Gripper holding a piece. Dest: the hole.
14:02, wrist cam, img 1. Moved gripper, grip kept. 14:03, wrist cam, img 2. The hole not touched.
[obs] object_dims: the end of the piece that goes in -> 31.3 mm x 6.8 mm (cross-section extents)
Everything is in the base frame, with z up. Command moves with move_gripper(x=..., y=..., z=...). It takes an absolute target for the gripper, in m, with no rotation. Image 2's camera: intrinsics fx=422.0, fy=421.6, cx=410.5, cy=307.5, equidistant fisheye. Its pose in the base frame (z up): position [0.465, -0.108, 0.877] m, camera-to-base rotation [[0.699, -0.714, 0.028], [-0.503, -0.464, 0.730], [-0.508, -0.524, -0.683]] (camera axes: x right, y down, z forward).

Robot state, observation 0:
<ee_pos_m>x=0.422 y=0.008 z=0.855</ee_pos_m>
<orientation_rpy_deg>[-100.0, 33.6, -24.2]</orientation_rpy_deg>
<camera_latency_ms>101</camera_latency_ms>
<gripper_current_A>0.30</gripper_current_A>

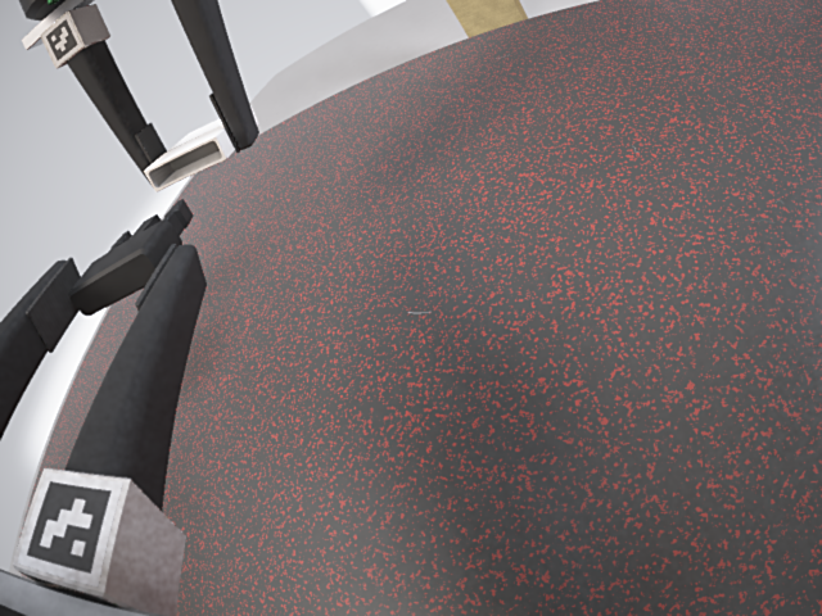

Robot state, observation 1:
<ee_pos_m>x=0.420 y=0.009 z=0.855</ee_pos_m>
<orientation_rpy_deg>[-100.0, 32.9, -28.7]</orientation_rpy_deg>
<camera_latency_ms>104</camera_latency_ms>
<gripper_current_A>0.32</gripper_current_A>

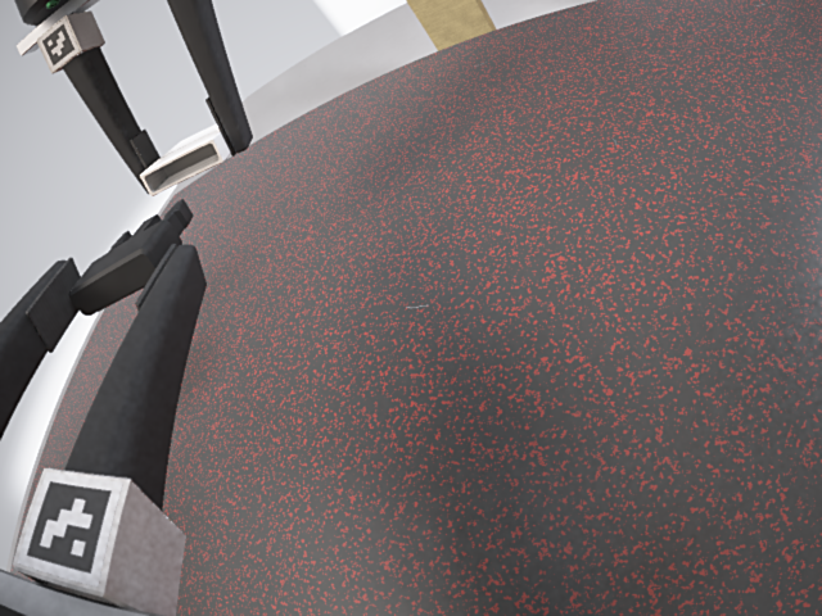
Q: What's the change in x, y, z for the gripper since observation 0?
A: x=-0.002 y=0.001 z=0.000
